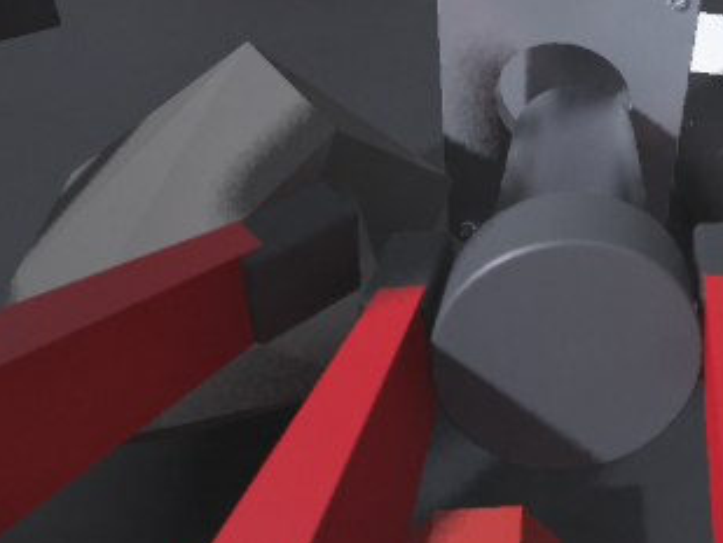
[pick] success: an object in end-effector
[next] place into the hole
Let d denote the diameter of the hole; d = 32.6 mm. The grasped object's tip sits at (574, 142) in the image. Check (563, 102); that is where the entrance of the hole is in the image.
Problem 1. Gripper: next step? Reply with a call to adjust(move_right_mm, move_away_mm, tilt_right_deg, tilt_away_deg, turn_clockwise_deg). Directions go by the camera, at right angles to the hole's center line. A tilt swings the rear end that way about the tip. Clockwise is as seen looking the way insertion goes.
adjust(-4.5, -4.0, -3, 16, 0)
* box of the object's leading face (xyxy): [512, 85, 634, 197]
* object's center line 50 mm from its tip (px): (572, 242)
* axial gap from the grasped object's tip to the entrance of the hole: 9.8 mm
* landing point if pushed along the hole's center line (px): (579, 119)
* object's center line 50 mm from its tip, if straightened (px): (541, 301)
